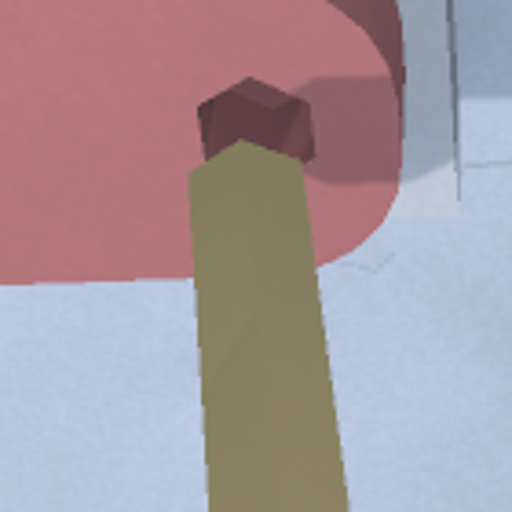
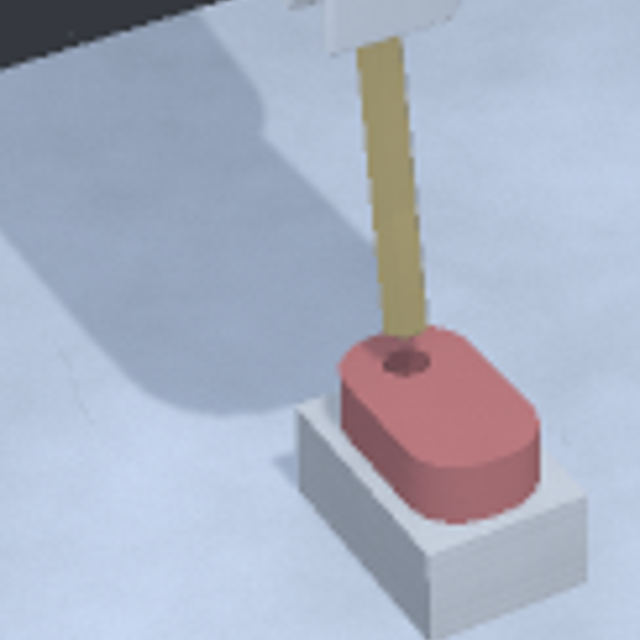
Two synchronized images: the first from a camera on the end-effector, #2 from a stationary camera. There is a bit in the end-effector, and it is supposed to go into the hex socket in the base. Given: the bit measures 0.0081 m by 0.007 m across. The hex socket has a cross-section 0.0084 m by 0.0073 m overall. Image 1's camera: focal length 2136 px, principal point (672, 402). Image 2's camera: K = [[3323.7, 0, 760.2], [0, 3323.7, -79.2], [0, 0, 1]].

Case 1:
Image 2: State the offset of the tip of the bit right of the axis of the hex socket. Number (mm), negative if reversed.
0.1
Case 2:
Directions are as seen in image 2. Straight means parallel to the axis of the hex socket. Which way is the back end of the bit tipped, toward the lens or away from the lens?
Away from the lens
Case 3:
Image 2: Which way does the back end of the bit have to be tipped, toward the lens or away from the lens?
Toward the lens
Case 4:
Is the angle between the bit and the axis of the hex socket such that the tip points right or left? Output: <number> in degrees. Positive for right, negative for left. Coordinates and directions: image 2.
3
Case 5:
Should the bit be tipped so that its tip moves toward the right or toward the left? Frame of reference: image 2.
Its tip should move toward the left.
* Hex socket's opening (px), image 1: (256, 132)
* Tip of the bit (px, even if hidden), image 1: (248, 190)
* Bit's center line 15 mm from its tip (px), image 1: (262, 331)
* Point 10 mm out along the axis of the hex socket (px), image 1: (245, 218)
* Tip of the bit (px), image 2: (406, 328)
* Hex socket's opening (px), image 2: (406, 362)
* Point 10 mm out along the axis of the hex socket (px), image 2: (405, 311)
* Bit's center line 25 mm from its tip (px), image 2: (393, 190)
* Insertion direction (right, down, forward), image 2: [-0.03, 0.88, 0.47]
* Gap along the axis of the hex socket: 6.8 mm
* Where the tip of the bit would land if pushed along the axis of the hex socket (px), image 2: (407, 362)
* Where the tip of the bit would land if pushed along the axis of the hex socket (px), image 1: (256, 133)
